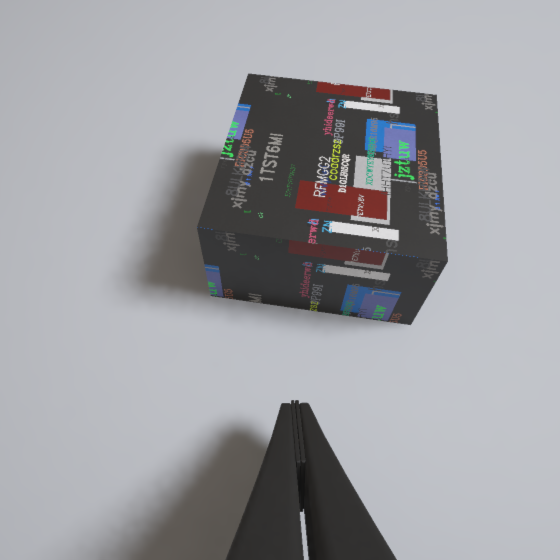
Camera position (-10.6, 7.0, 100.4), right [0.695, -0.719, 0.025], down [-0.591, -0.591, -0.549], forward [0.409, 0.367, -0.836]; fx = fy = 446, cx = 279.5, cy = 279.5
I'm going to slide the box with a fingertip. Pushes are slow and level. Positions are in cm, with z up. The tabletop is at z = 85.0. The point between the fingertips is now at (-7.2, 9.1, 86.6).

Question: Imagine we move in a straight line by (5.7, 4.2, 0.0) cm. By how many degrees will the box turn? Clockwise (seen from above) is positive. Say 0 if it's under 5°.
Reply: 0

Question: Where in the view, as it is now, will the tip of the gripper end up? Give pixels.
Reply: (314, 242)
